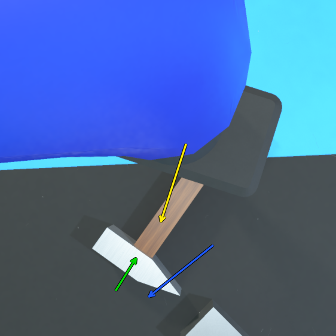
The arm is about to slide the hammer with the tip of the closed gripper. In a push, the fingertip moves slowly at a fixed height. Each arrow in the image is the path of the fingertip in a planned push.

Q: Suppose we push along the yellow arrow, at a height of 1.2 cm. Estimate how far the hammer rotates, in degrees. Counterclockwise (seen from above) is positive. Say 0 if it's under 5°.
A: -18
